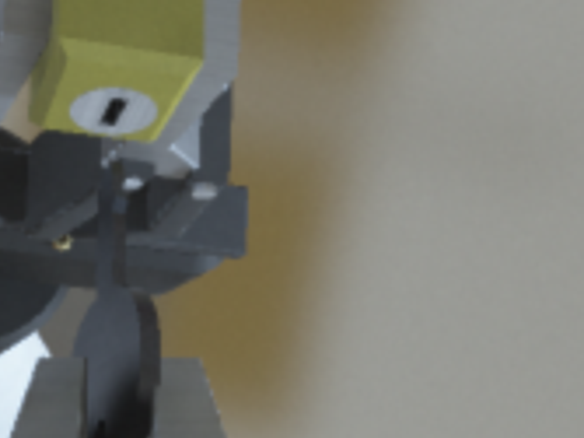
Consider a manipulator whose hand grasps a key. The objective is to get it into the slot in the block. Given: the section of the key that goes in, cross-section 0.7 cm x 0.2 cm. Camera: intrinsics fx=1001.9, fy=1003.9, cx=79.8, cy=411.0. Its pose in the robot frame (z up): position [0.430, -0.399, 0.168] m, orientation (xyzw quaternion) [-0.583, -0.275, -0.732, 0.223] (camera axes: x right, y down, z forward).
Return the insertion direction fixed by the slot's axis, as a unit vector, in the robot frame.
[-0.46, 0.89, -0.08]
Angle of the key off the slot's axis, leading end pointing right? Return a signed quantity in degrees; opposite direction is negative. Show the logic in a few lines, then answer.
Leading end at (113, 165)
30 mm back along its center line: (110, 361)
If it were straight, that would be at (111, 361)
The difference has a component of 0.5 px left
At about 7.14 px/mm, that's 0.5 / 7.14 = 0.1 mm
Its rear end leans asin(0.1 / 30) = 0° that way
=> 0
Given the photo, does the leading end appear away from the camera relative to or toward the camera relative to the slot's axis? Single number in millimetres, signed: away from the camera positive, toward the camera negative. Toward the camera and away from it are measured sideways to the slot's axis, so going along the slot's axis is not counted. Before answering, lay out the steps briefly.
Leading end at (113, 165), slot at (113, 111)
Gap along the axis ≈ 8.8 mm
Pushed straight in, it lands at (114, 111)
Its miss has a component of 0.0 px toward the camera
Scale that way ≈ 3.56 px/mm
Offset = 0.0 / 3.56 = 0.0 mm
=> 0.0
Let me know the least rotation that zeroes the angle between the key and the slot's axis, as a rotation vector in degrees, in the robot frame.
[0, 0, 0]
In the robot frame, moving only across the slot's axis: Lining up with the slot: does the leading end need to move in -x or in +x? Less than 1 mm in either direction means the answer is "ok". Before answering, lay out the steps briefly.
Move right ≈ -0.1 mm, along [-0.24, -0.03, 0.97]
Move away from the camera ≈ 0.0 mm, along [0.86, 0.46, 0.22]
x: -0.1 × -0.24 + 0.0 × 0.86 = 0.0 mm
=> ok
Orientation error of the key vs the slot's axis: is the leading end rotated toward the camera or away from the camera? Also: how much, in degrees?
0°
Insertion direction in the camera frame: [0.02, -0.97, 0.24]
